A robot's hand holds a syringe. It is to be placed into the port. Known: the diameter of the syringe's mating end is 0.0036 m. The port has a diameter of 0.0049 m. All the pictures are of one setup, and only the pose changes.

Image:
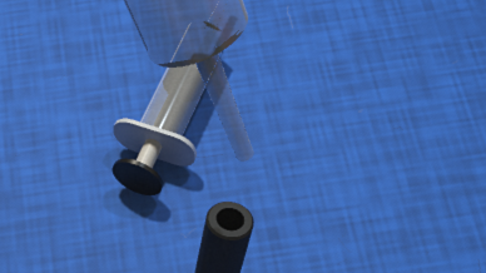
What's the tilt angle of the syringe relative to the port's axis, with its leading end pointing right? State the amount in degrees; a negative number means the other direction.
+28.1
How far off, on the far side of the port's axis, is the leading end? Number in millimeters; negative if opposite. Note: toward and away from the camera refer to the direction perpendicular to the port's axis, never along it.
+3.3
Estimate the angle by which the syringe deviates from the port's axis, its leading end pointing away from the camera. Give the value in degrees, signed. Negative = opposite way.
-5.6
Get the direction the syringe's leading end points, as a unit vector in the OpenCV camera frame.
[0.37, 0.64, 0.68]

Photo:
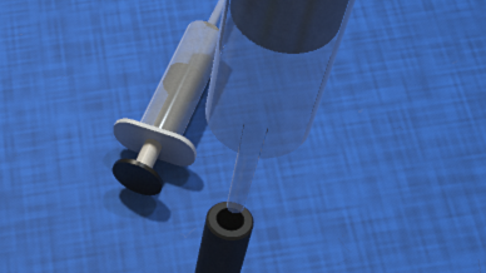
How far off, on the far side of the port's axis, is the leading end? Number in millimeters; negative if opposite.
-1.8
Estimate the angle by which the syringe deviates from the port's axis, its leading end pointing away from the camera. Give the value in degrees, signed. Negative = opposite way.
+4.1
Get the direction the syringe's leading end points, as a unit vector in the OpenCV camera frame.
[-0.07, 0.46, 0.89]

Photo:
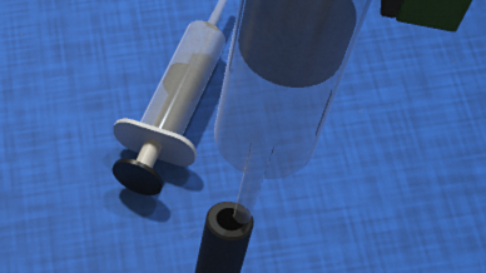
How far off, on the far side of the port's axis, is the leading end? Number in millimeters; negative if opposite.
+1.0
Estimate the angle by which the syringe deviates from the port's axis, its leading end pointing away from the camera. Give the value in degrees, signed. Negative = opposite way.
+6.3
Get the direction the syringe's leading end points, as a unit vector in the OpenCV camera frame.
[-0.06, 0.42, 0.90]

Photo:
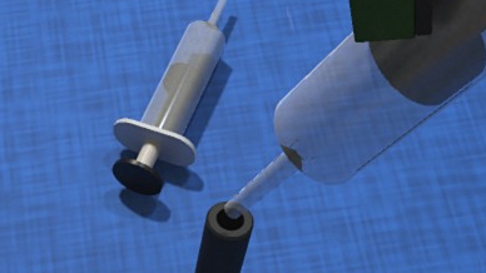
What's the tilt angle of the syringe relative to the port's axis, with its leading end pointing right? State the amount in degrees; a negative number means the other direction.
-24.4
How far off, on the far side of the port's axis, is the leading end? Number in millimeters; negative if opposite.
-1.8
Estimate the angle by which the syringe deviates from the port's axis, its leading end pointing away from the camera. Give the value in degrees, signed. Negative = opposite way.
+0.6
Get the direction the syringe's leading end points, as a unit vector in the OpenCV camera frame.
[-0.47, 0.37, 0.80]

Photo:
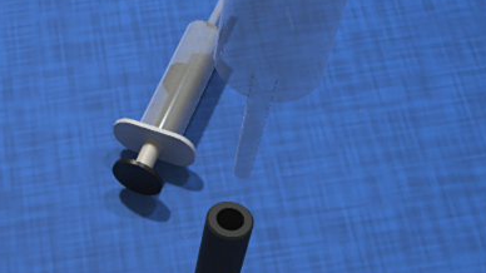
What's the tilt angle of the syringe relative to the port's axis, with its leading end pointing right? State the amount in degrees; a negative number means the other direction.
0.0
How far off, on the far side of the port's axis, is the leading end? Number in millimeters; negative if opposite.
0.0
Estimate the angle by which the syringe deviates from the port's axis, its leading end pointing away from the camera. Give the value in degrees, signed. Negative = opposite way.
0.0
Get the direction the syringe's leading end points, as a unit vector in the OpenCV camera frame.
[-0.08, 0.52, 0.85]

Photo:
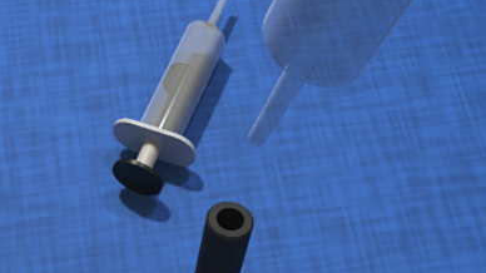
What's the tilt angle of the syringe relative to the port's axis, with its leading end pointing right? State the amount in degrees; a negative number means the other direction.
-11.1
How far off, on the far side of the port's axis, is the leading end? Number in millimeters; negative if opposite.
+4.5
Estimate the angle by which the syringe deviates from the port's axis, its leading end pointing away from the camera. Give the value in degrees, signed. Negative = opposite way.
+4.4
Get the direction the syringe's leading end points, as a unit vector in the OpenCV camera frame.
[-0.25, 0.40, 0.88]

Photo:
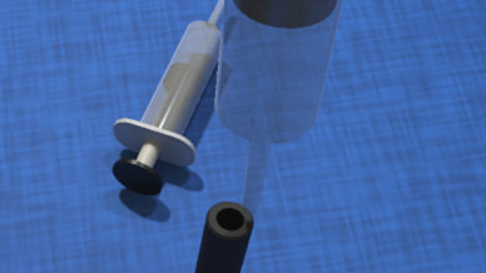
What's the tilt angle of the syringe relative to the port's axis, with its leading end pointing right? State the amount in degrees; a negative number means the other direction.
+4.1
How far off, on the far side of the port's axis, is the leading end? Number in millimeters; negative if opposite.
+1.1
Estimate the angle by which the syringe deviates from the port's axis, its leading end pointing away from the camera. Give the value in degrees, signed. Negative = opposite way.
-1.9
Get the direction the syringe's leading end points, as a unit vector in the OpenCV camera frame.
[-0.02, 0.56, 0.83]

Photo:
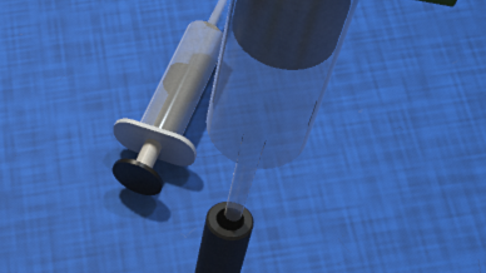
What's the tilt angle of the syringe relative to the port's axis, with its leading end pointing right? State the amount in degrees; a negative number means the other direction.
-1.1
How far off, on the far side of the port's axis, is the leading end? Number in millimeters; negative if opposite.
+0.3
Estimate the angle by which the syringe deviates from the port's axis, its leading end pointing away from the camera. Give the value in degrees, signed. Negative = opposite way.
+3.5
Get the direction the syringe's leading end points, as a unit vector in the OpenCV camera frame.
[-0.08, 0.46, 0.88]
